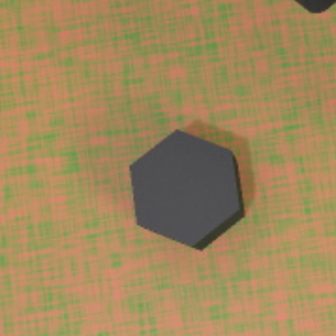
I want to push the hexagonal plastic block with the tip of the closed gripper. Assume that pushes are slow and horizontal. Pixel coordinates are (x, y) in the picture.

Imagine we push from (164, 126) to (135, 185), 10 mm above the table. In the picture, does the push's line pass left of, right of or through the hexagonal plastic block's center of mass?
Left of it

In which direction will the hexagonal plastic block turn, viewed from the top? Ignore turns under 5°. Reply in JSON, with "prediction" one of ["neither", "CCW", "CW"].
{"prediction": "CCW"}
